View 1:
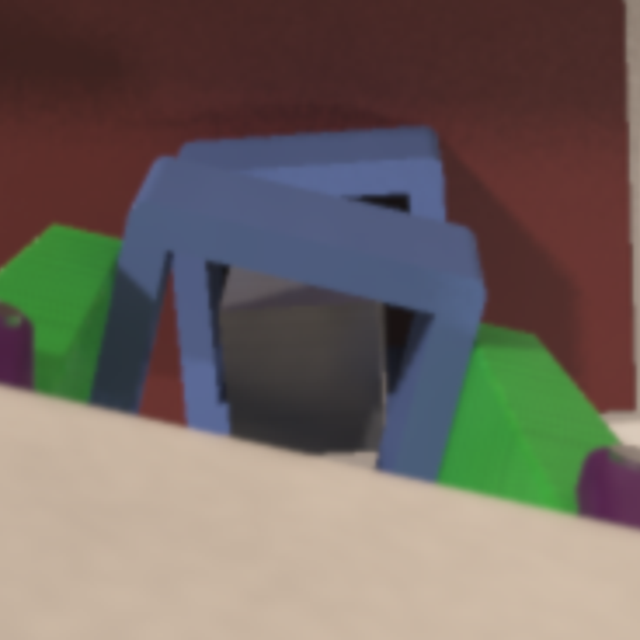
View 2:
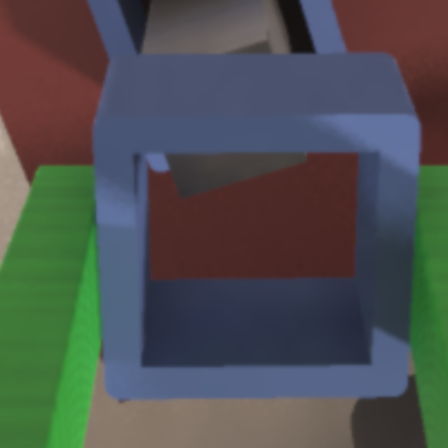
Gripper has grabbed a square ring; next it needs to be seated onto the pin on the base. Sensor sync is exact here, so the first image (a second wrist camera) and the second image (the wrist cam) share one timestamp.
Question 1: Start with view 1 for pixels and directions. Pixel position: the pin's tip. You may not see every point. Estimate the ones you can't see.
[303, 381]
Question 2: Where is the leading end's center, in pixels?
[279, 345]
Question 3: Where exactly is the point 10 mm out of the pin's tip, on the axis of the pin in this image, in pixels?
[299, 417]
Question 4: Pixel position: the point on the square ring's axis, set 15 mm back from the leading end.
[271, 399]
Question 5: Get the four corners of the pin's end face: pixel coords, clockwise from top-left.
[218, 311], [376, 301], [386, 451], [232, 460]
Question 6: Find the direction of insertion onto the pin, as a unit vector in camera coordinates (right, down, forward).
[0.04, -0.29, 0.95]
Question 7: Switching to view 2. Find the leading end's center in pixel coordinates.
[252, 185]
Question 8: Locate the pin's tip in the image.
[222, 121]
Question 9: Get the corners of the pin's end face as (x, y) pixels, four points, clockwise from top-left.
[136, 79], [267, 39], [307, 161], [180, 199]
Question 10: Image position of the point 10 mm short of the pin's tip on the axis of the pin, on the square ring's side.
[222, 157]
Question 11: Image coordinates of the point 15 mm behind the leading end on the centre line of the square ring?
[256, 250]
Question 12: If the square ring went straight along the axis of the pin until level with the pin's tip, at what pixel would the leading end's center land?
[251, 162]
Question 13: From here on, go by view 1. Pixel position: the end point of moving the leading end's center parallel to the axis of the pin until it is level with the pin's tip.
[282, 326]
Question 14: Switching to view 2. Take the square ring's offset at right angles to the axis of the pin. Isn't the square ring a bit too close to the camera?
No
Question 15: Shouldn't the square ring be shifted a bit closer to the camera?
Yes
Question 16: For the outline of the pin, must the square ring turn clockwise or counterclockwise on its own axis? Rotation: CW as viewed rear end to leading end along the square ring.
counterclockwise
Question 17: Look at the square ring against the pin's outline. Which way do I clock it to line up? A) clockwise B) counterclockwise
B
